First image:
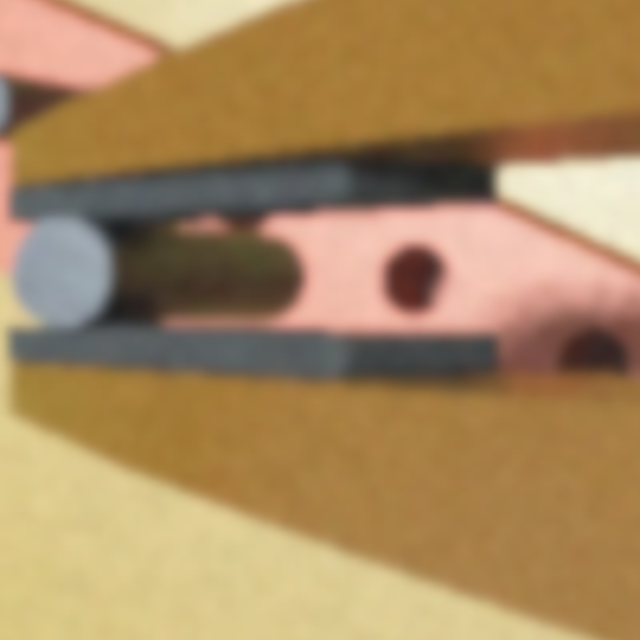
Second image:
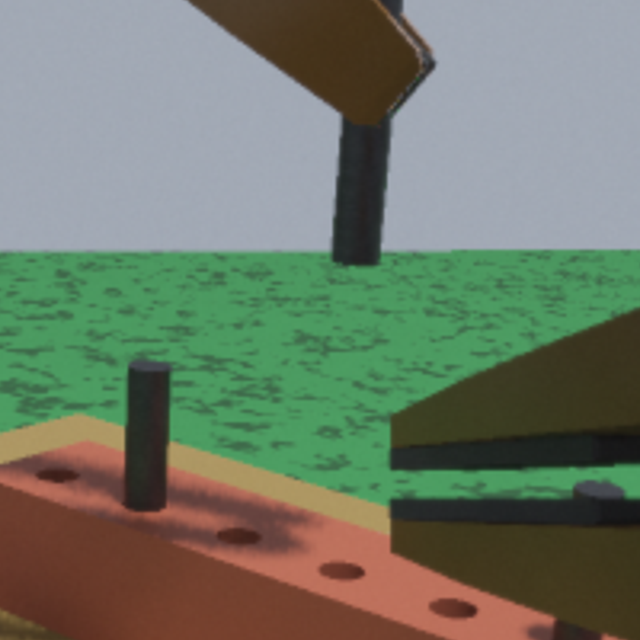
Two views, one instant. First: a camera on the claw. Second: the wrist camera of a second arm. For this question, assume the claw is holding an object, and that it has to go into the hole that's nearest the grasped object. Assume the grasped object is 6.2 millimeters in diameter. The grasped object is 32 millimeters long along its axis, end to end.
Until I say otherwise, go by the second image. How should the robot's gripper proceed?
Move the object 1.7 mm right. Then slide it straight in.
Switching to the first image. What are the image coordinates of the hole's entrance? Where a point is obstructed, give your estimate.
[415, 279]
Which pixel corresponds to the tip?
[264, 277]
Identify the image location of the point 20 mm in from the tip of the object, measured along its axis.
[148, 274]
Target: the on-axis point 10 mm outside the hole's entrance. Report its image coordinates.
[380, 278]
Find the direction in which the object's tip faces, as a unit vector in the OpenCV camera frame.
[0.43, 0.00, 0.90]
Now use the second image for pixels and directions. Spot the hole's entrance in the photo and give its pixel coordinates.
[341, 571]
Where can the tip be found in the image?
[354, 262]
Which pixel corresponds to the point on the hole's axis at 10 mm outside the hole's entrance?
[347, 501]
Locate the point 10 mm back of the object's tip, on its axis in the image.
[361, 181]
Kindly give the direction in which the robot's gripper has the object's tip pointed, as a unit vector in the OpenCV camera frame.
[-0.10, 0.94, 0.33]
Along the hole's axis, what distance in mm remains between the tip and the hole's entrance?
41.6 mm
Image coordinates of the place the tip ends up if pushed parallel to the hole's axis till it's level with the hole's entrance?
[329, 568]
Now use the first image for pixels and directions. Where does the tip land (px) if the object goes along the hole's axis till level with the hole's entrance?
[434, 281]
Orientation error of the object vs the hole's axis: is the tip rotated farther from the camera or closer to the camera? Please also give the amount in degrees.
0°
